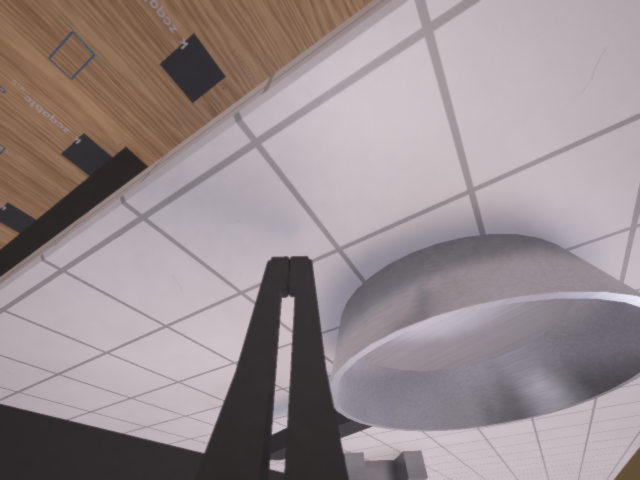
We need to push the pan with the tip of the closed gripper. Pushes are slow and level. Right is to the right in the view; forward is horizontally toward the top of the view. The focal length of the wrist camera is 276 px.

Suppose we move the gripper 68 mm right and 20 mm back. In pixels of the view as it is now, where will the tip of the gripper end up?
[444, 289]

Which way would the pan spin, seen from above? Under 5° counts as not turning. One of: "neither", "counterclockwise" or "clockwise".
clockwise
